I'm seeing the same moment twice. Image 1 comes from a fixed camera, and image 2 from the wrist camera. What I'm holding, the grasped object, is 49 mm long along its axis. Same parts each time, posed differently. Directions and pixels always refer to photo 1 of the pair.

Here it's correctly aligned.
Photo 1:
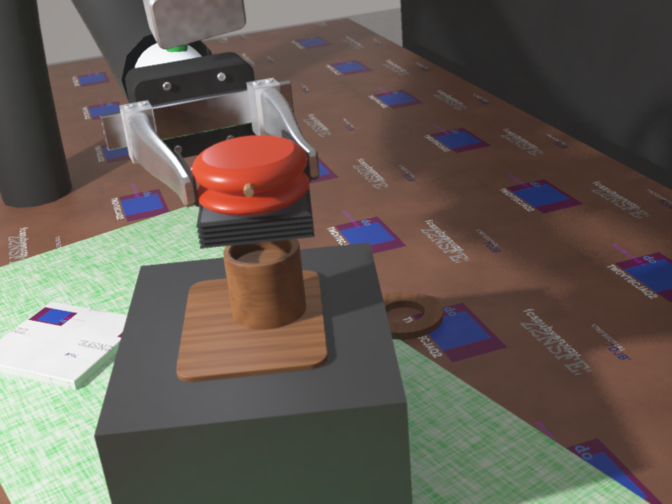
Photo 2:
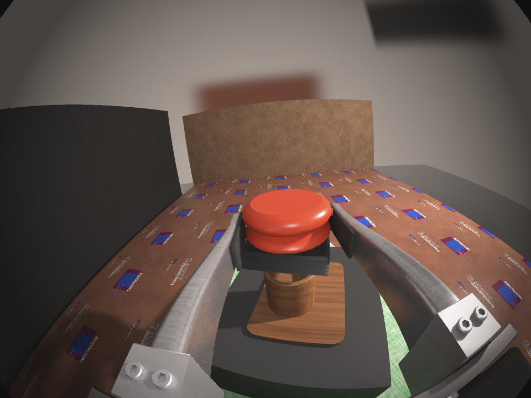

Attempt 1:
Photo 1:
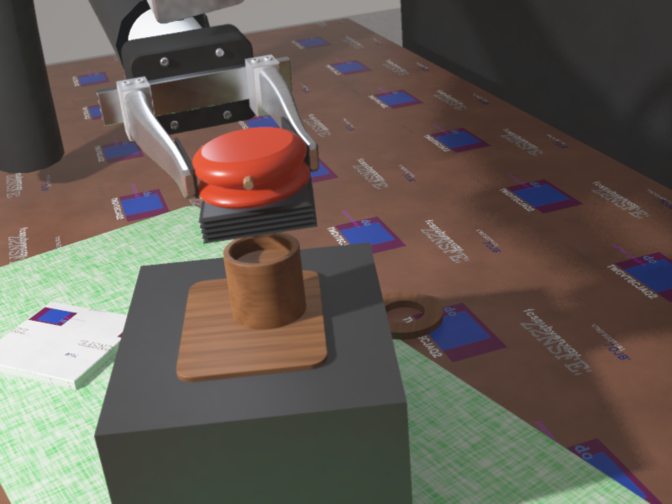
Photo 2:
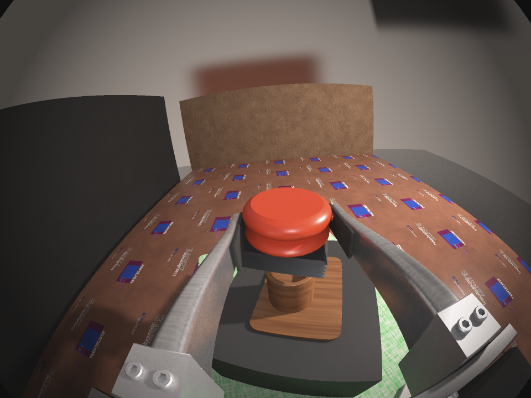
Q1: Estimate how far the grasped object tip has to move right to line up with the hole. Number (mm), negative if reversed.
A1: -2.5

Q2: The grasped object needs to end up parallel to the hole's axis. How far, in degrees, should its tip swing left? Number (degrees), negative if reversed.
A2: 3

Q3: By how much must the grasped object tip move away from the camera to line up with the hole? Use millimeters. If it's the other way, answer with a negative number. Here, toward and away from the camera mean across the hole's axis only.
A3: -1.2
